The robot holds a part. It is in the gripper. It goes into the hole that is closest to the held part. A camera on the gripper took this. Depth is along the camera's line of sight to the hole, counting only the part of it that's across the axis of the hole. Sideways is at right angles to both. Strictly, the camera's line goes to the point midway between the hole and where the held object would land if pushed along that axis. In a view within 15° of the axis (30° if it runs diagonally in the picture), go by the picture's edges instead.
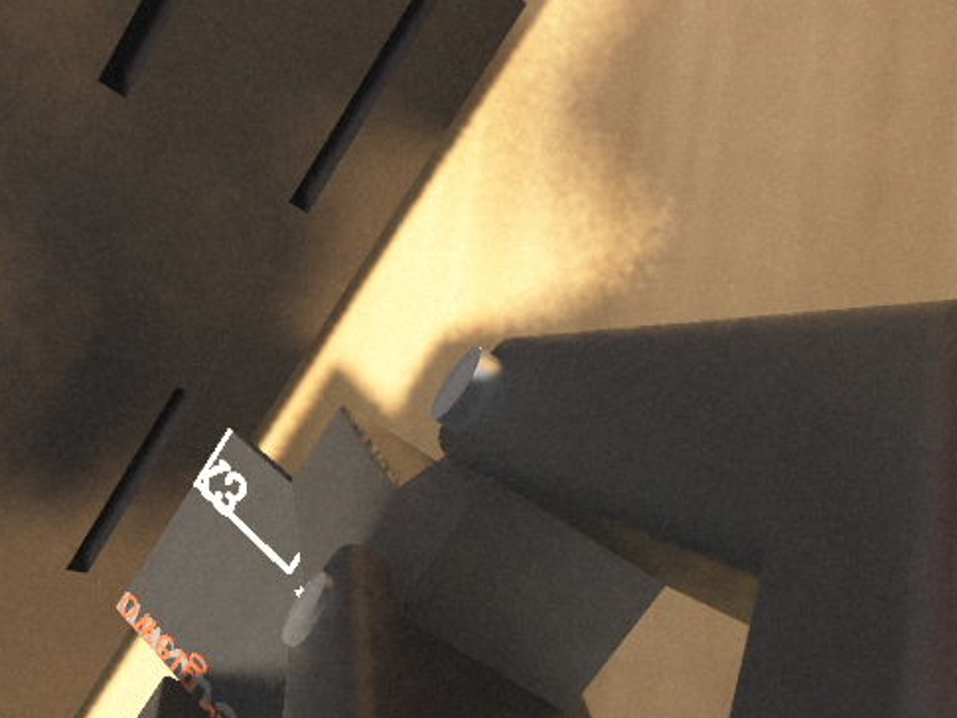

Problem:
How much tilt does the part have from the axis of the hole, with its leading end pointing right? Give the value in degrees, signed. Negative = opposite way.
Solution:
-2

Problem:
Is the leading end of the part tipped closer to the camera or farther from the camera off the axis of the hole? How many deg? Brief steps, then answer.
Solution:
Leading end at [176, 520]
10 mm back along its center line: [232, 576]
If it were straight, that would be at [225, 575]
The difference has a component of 5.4 px farther from the camera
At about 5.69 px/mm, that's 5.4 / 5.69 = 0.9 mm
Its rear end leans asin(0.9 / 10) = 5° that way, so its leading end points closer to the camera
Answer: Closer, 5°
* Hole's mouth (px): [130, 483]
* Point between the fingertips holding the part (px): [272, 608]
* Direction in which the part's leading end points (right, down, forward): [-0.62, -0.55, 0.55]
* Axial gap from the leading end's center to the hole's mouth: 8.3 mm
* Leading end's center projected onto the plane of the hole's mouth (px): [139, 478]
